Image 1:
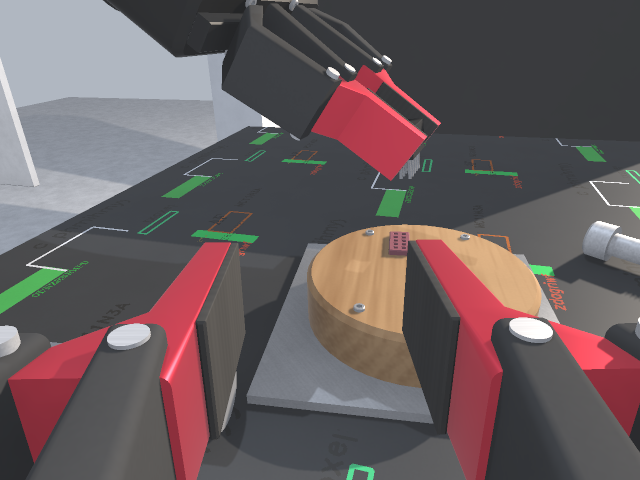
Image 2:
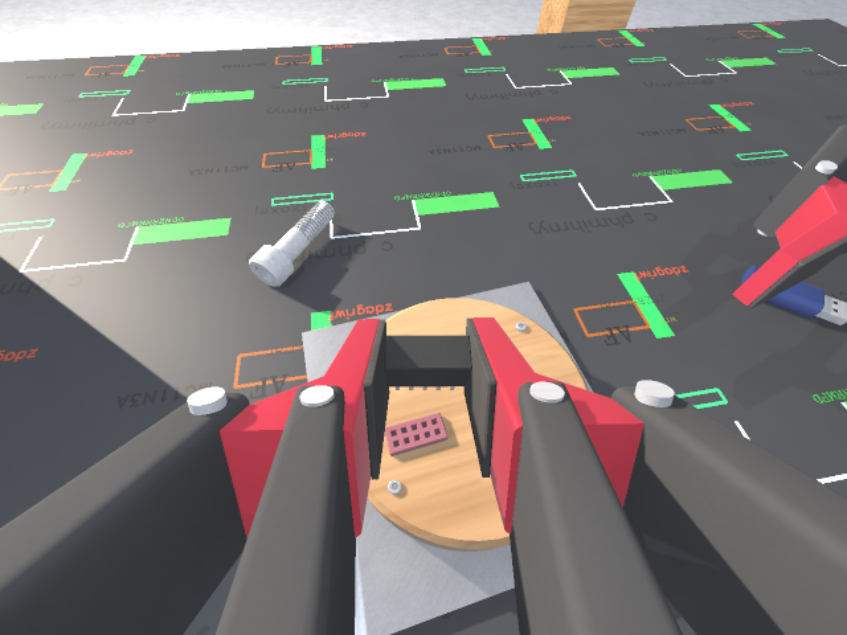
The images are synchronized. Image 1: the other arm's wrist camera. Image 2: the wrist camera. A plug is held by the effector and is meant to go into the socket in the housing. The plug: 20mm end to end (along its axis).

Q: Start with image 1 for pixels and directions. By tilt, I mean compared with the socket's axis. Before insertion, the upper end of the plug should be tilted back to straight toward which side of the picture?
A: Right
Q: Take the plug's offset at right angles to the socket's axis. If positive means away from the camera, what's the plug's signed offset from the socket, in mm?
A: -3 mm
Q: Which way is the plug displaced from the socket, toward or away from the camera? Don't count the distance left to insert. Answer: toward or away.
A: toward
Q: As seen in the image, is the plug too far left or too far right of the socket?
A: Too far right
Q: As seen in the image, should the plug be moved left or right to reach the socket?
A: Left
